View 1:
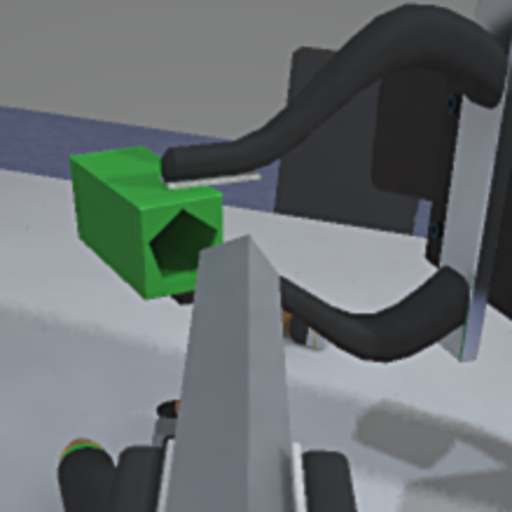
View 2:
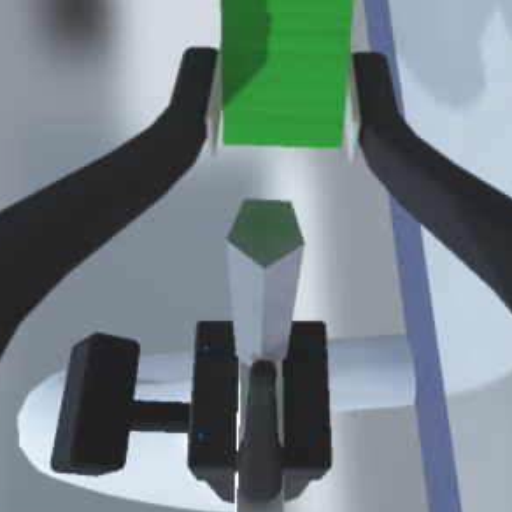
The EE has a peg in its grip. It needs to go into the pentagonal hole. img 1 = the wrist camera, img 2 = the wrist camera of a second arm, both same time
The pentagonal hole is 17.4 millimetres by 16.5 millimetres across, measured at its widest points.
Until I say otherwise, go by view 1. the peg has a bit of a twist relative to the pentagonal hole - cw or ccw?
cw

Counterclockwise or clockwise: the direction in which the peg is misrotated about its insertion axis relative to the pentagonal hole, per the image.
clockwise

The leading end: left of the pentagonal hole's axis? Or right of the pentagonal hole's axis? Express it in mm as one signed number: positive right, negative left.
-0.3

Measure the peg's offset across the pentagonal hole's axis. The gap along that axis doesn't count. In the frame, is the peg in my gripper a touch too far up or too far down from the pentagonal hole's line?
up

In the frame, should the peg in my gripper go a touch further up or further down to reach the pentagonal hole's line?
down

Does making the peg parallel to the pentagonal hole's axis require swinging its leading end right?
no

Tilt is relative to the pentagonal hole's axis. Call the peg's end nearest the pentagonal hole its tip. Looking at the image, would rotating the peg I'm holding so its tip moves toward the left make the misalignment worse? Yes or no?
No
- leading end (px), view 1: x=235, y=274
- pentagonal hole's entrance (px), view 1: x=184, y=248
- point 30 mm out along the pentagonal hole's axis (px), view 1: x=243, y=293
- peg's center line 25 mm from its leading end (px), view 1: x=234, y=323
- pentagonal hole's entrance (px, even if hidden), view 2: x=283, y=120
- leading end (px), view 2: x=266, y=229
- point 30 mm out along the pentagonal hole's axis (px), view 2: x=279, y=242
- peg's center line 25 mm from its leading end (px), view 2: x=264, y=271
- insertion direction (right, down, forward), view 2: [0.02, -0.89, -0.46]
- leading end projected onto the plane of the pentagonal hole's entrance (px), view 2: x=268, y=119
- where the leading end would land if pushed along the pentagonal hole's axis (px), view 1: x=182, y=236
